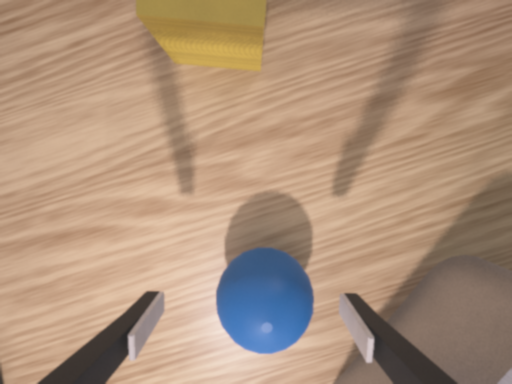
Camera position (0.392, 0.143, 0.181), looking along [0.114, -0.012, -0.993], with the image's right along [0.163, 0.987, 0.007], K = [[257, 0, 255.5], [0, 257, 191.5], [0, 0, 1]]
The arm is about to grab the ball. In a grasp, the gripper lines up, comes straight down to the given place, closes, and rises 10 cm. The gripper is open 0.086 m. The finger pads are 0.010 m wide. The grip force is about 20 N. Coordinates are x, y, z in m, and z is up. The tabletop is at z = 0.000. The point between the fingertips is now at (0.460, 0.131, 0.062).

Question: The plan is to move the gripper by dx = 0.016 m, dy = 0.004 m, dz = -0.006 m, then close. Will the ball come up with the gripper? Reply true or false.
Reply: false

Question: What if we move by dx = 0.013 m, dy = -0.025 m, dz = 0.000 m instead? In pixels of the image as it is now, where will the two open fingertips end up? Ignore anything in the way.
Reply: (120, 333) and (292, 335)

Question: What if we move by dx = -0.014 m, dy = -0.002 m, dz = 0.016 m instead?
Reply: (139, 291) and (341, 294)

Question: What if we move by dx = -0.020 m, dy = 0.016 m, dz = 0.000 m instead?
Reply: (188, 258) and (366, 260)

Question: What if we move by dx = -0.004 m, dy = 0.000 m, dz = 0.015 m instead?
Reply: (151, 311) and (348, 313)

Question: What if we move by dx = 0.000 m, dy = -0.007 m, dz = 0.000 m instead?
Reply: (151, 303) and (325, 305)

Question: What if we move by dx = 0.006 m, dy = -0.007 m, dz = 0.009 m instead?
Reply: (146, 326) and (332, 328)

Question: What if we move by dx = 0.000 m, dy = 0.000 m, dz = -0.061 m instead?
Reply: (193, 256) and (311, 257)
